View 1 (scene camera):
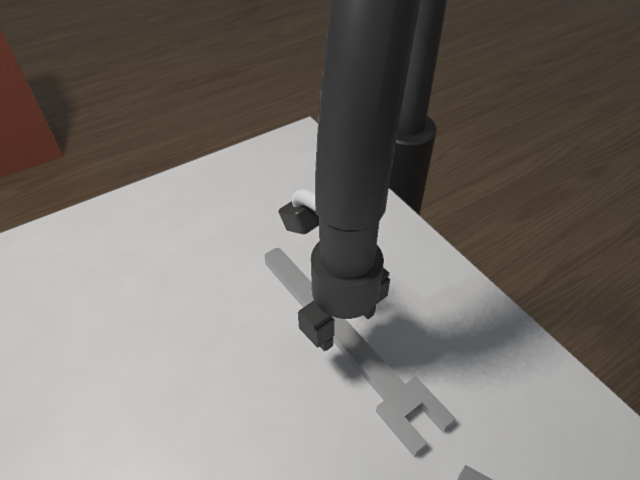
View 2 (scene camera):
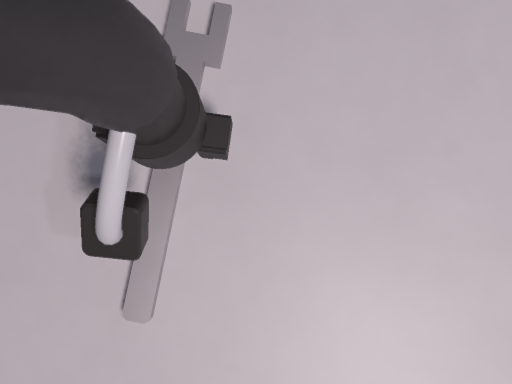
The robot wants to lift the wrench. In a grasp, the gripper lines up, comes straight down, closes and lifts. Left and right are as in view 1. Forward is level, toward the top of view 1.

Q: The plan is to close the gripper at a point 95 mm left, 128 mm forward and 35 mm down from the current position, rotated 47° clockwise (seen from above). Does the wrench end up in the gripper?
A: No.
